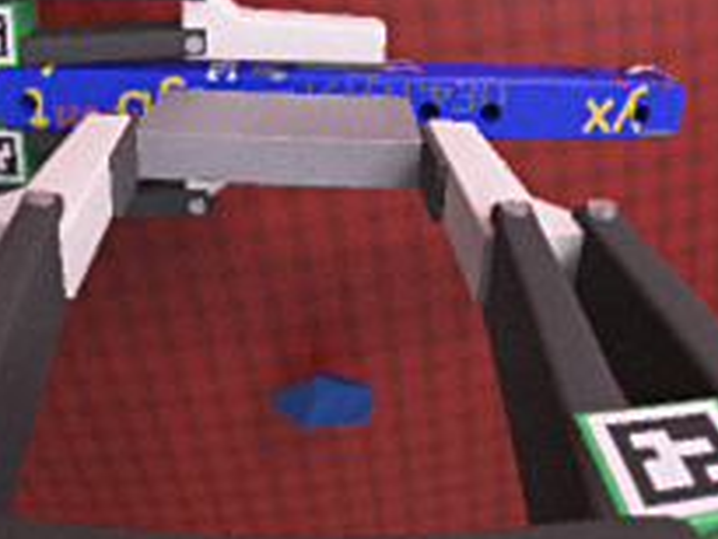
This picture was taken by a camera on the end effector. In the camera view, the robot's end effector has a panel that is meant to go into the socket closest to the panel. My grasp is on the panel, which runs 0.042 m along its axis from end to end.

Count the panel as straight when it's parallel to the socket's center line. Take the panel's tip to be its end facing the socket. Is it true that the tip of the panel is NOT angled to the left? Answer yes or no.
yes
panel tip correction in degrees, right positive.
-3
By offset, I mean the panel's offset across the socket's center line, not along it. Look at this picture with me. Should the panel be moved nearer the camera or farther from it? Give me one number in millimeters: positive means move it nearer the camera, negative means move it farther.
-7 mm
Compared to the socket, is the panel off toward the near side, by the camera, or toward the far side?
Toward the near side, 7 mm.
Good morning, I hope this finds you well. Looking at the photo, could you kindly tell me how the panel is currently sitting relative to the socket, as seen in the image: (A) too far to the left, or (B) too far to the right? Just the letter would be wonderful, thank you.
A
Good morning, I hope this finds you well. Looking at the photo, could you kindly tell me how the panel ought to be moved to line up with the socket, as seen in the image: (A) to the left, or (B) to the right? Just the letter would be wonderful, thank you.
B
